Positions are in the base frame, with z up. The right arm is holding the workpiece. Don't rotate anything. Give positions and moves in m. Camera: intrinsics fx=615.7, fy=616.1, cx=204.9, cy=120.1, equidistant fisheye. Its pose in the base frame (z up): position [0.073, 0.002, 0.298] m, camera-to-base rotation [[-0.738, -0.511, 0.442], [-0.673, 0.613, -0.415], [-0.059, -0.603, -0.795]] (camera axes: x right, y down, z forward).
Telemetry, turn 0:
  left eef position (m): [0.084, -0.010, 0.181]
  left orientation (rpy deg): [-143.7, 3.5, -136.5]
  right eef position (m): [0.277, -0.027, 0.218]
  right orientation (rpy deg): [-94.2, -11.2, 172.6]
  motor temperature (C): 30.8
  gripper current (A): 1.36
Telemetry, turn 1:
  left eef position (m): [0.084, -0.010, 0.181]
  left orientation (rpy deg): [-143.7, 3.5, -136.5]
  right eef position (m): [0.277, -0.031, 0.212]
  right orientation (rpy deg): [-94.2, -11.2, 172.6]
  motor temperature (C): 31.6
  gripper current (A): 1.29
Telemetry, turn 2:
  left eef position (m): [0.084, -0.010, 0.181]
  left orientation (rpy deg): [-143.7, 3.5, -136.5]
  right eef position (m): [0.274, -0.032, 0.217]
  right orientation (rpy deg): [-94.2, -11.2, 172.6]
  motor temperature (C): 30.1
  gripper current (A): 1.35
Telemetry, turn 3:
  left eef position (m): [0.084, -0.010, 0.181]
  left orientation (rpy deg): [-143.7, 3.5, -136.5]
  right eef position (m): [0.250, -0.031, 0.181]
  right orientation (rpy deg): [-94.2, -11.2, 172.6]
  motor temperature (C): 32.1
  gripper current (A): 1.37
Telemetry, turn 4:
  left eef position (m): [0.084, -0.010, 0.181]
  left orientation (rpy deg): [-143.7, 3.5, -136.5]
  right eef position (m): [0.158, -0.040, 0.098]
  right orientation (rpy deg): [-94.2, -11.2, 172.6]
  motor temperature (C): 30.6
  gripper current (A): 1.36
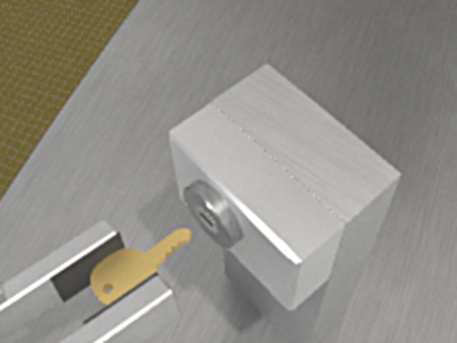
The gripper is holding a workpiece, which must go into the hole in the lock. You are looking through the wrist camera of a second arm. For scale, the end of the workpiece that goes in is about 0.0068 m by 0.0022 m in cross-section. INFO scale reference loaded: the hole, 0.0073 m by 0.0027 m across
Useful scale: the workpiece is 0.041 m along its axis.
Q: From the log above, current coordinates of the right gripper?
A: [0.158, -0.040, 0.098]

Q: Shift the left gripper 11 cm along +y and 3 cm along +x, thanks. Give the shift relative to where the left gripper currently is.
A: [0.030, 0.110, 0.000]
